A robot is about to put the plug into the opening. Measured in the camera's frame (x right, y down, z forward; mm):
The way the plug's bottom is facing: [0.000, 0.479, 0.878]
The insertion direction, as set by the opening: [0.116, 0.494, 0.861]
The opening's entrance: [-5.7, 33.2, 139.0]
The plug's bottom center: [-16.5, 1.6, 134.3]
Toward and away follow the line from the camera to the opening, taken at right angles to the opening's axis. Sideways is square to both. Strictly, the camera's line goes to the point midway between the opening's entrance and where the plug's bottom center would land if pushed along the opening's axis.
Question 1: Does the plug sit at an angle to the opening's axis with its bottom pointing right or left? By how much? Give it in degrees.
Left, 5°
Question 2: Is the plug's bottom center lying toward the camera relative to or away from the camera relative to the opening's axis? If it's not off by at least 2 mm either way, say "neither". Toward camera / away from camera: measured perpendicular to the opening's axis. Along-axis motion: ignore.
Away
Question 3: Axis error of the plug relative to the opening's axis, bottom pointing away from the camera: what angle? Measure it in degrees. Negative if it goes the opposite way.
4
